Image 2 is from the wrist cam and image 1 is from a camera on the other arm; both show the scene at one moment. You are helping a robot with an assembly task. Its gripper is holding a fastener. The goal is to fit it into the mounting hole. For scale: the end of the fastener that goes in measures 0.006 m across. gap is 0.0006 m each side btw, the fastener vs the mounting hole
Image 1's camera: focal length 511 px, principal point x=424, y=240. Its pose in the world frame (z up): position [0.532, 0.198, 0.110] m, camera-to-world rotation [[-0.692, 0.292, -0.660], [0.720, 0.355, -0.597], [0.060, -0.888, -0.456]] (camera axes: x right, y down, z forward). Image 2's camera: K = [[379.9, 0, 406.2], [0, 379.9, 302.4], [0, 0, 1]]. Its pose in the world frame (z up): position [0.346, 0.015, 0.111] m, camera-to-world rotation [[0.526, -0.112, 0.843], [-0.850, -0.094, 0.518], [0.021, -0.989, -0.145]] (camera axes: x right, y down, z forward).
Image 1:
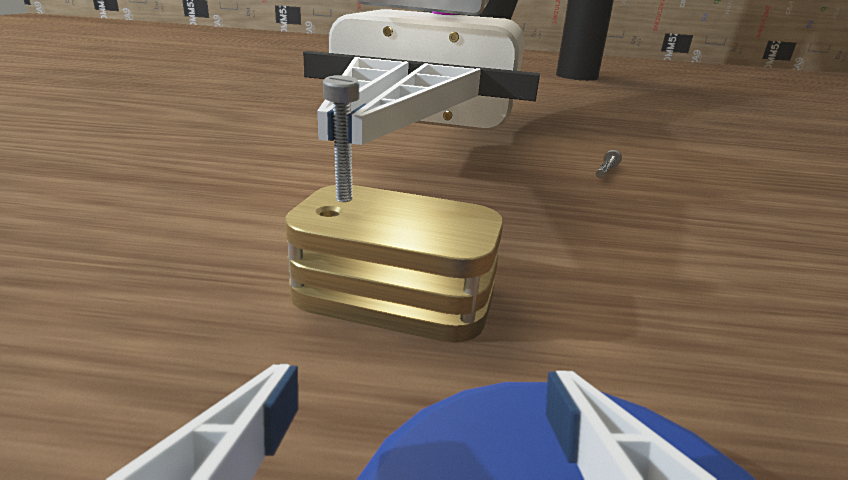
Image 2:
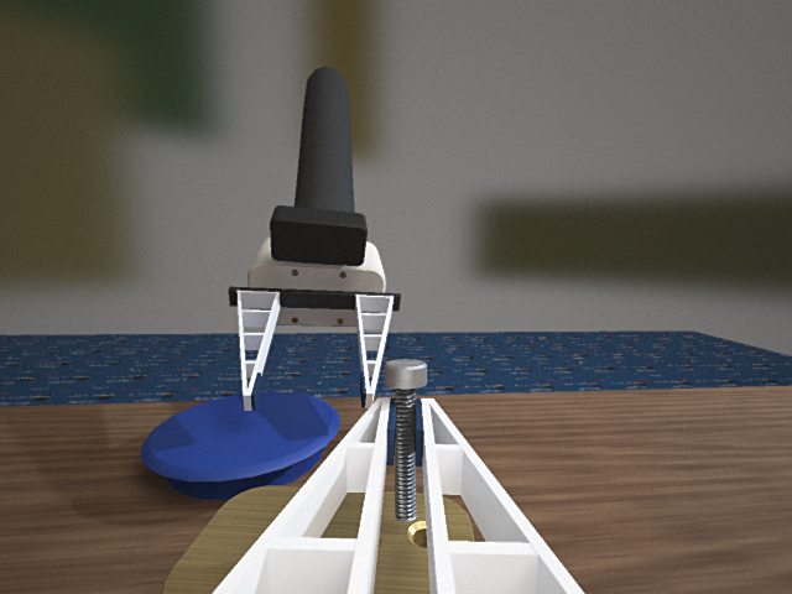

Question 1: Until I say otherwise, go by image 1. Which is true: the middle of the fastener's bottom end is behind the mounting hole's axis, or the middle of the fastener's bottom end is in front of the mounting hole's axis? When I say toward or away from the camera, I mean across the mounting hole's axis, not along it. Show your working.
Image 1: tip at x=344, y=198, mounting hole at x=329, y=211
Image 2: tip at x=405, y=516, mounting hole at x=425, y=533
Let g be the gap along the axis, d the offset away from image 1's camera, and s the offset to the right in image 1
s ≈ 5.4 mm
In image 1 it looks 4.3 mm out along the axis: 0.91 g + 0.41 d - 0.01 s = 4.3
In image 2 it looks 3.6 mm out along the axis: 0.77 g - 0.58 d - 0.27 s = 3.6
Solving: g = 5.5 mm, d = -1.5 mm
Final answer: In front

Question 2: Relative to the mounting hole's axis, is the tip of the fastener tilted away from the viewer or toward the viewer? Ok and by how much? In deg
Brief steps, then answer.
If it were straight, the fastener would be seen about 67° from end-on
It's seen about 62° from end-on
Its back end leans 67 - 62 = 5° toward the viewer, so its tip points away from the viewer
Final answer: Away, 5°
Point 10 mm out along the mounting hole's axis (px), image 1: x=328, y=185
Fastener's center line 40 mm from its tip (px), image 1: x=341, y=86
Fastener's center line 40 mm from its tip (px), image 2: x=405, y=370
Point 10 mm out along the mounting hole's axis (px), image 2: x=426, y=500
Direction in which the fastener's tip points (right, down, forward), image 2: [0.00, 1.00, 0.05]
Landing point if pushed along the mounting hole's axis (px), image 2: x=405, y=534
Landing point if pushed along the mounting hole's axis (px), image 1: x=344, y=212
